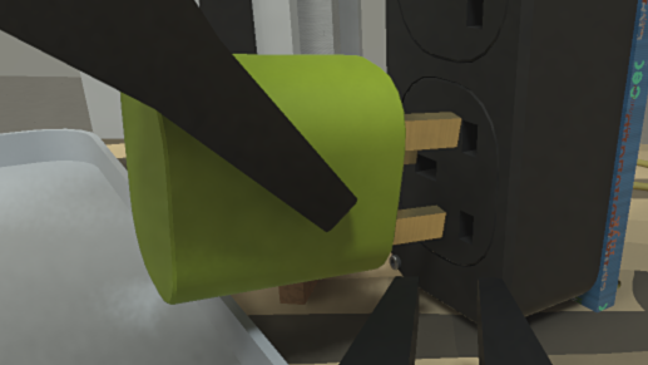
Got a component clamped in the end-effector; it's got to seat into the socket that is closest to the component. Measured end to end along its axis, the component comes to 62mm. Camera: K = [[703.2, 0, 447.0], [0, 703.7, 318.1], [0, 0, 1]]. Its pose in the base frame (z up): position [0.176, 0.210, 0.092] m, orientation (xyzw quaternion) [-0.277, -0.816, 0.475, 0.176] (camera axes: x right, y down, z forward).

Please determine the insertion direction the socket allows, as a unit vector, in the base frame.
[-1.00, 0.00, 0.00]

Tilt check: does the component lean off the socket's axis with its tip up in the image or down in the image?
down

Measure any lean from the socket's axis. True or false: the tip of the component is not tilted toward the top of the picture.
True

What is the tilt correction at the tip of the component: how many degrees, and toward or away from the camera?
3° away from the camera

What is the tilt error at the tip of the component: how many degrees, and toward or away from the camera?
3° toward the camera

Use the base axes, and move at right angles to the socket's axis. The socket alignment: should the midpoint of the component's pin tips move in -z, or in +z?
-z

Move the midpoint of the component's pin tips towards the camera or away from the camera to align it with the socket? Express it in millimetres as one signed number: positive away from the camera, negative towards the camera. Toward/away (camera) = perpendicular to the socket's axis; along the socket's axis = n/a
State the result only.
6.2

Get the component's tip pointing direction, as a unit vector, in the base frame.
[-0.99, 0.08, -0.07]

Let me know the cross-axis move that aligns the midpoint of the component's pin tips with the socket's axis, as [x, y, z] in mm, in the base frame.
[0.0, -4.3, -6.0]

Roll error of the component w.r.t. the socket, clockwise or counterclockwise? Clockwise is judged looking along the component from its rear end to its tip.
clockwise

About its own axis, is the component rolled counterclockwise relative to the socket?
no

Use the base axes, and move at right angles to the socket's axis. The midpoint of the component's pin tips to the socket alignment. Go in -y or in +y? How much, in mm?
4.3 mm -y

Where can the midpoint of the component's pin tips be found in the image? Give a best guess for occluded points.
[426, 160]

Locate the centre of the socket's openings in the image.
[443, 174]

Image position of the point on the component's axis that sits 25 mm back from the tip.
[328, 169]

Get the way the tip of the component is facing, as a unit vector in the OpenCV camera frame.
[0.83, -0.19, 0.53]

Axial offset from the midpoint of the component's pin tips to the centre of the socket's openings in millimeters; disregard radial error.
8.7 mm

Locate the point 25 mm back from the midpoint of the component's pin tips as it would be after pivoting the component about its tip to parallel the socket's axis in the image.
[332, 179]

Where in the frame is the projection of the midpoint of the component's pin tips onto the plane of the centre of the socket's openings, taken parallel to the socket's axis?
[455, 155]
